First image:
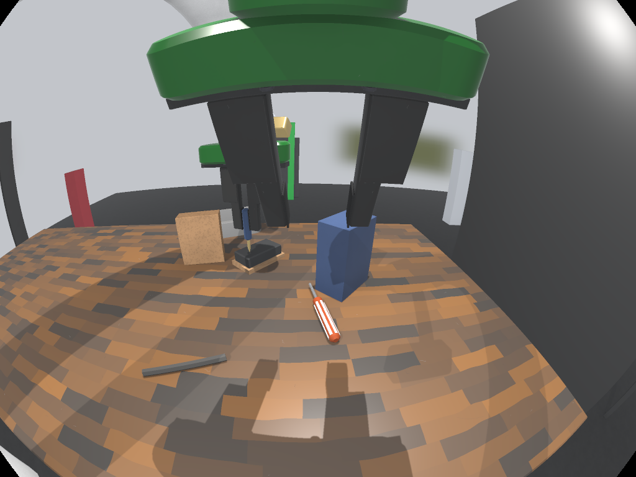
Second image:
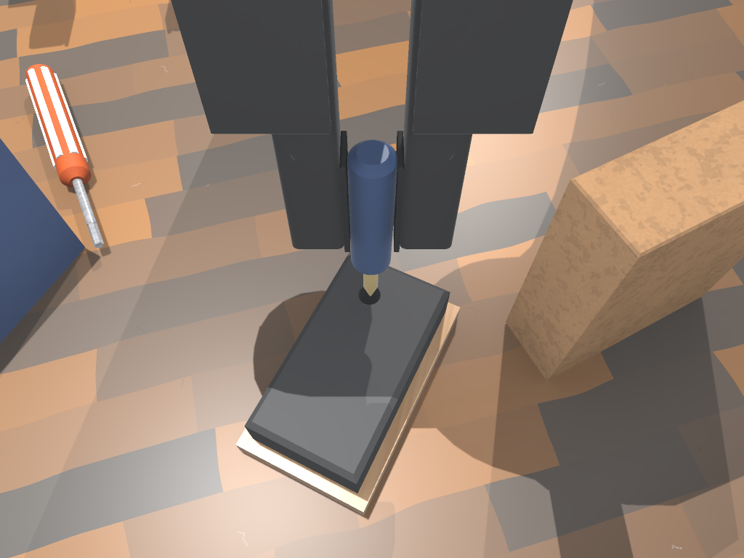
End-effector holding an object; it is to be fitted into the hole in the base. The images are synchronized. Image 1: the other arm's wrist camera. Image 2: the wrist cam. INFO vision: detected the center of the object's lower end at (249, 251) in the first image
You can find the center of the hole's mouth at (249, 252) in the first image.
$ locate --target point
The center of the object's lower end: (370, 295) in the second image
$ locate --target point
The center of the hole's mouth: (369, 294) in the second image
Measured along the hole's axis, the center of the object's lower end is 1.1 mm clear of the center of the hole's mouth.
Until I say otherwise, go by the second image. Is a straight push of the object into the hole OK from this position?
Yes. It's lined up and straight, so slide it straight in.
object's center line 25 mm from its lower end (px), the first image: (248, 236)
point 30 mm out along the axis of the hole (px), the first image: (247, 233)
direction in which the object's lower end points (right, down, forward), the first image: [-0.03, 0.91, 0.40]
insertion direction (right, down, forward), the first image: [-0.04, 0.91, 0.41]
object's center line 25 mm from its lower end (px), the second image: (371, 252)
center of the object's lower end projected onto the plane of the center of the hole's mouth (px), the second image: (370, 296)
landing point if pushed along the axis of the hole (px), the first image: (249, 252)

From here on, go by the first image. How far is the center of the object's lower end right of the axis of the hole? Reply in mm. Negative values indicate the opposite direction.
0.1

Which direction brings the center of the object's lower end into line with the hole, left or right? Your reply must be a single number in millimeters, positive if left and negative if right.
0.1

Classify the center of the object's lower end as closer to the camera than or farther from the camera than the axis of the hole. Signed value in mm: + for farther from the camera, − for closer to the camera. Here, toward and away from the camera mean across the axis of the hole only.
0.8

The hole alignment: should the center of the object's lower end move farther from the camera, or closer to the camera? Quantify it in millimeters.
0.8 mm closer
